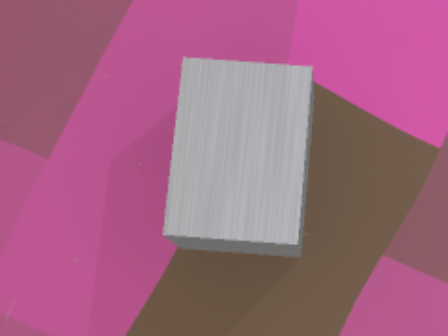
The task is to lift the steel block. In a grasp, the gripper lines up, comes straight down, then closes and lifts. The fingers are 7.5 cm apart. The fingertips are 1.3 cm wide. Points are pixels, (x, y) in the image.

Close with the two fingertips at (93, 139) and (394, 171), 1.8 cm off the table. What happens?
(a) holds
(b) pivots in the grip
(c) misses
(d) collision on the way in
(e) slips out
a
